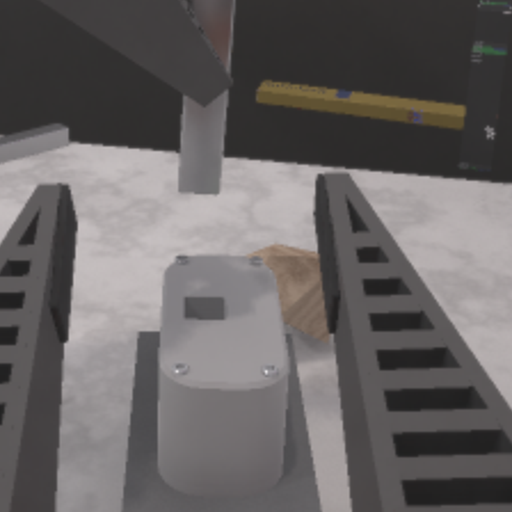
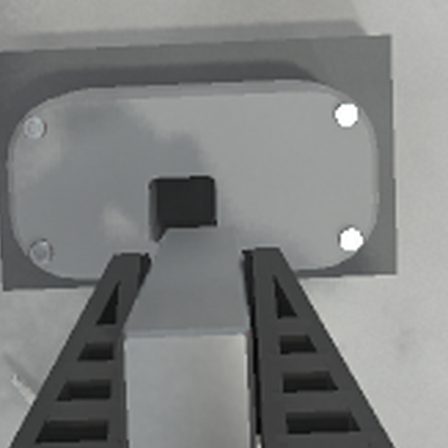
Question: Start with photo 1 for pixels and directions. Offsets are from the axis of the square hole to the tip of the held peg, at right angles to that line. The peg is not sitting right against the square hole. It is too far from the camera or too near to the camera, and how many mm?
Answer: Too near to the camera, by 3.6 mm.

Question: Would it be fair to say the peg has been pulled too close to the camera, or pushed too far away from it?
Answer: pulled

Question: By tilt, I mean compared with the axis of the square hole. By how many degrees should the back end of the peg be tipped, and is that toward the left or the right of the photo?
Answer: 2°, toward the left.

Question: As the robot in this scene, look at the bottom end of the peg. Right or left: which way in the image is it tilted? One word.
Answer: left

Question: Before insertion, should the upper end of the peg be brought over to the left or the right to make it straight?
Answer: left

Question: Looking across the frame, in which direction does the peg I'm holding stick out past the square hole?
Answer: To the left.

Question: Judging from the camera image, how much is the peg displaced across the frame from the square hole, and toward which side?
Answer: 2.6 mm toward the left
